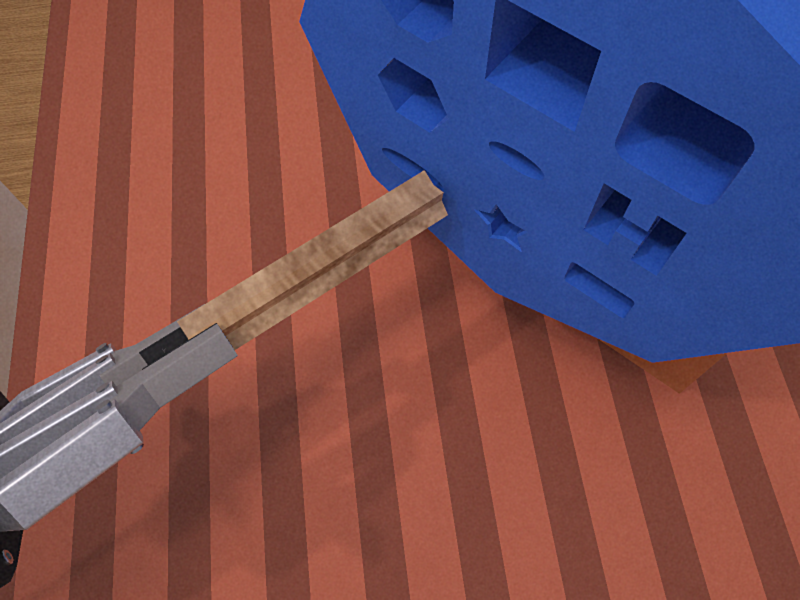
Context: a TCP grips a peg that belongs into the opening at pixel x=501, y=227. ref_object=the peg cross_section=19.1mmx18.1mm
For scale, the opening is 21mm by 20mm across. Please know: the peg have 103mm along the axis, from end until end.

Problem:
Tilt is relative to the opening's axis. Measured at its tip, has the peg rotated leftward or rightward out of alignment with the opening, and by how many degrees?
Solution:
Rightward, 15.2°

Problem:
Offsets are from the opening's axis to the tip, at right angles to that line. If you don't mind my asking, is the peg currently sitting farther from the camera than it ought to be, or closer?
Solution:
farther

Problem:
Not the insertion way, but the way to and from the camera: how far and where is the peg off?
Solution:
9.3 mm too far from the camera

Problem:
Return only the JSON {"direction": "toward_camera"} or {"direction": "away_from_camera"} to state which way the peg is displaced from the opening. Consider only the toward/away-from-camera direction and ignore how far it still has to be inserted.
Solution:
{"direction": "away_from_camera"}

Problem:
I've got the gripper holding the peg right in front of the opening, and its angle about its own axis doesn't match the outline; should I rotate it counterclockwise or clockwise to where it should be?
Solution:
Rotate it 16.9° clockwise.

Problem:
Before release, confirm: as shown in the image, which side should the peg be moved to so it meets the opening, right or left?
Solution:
Right

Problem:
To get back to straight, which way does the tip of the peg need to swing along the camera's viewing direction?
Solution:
Away from the camera
